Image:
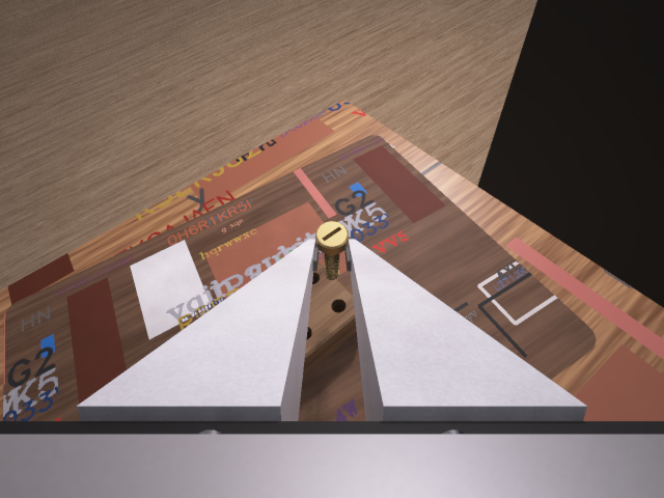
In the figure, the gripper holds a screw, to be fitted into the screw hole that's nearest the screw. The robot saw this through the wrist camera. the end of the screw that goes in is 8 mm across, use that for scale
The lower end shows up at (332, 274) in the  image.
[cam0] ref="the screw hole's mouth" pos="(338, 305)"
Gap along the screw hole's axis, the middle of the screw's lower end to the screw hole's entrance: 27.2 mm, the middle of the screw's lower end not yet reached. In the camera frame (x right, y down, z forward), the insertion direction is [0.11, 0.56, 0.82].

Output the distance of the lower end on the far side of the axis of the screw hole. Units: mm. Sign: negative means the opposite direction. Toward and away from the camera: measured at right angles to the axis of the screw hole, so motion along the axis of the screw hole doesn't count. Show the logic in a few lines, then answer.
Lower end at (332, 274), screw hole at (338, 305)
Gap along the axis ≈ 27.2 mm
Pushed straight in, it lands at (336, 296)
Its miss has a component of 9.3 px farther from the camera
Scale that way ≈ 1.49 px/mm
Offset = 9.3 / 1.49 = 6.2 mm
Final answer: 6.2
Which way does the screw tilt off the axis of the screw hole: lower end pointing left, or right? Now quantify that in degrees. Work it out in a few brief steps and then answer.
Lower end at (332, 274)
30 mm back along its center line: (332, 244)
If it were straight, that would be at (325, 242)
The difference has a component of 6.2 px right
At about 2.09 px/mm, that's 6.2 / 2.09 = 3.0 mm
Its rear end leans asin(3.0 / 30) = 6° that way, so its lower end points left
Final answer: Left, 6°
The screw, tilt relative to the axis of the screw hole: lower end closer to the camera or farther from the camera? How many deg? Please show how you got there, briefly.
Lower end at (332, 274)
30 mm back along its center line: (332, 244)
If it were straight, that would be at (325, 242)
The difference has a component of 3.4 px closer to the camera
At about 1.7 px/mm, that's 3.4 / 1.7 = 2.0 mm
Its rear end leans asin(2.0 / 30) = 4° that way, so its lower end points farther from the camera
Final answer: Farther, 4°
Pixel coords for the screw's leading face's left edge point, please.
(325, 275)
